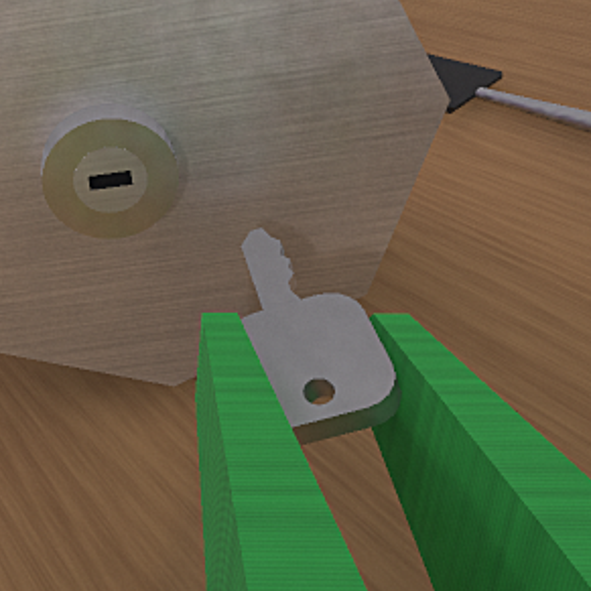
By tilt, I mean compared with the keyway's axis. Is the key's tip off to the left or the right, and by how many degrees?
The right, 2°
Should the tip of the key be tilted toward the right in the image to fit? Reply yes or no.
no
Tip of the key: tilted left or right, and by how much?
Right by 2°
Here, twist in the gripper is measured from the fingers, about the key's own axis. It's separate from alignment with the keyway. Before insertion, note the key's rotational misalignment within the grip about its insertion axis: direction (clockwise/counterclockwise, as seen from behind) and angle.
Counterclockwise, 22°
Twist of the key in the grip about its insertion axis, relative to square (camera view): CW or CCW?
CCW
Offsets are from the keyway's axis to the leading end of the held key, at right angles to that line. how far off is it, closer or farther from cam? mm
farther, 17.0 mm
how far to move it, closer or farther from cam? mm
closer, 17.0 mm
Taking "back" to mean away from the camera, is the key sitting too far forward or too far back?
too far back
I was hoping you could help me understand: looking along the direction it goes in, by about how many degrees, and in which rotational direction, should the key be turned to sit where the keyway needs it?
12° clockwise
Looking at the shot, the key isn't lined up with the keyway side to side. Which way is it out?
Right
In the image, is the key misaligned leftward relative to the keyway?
No
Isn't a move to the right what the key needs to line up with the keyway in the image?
No
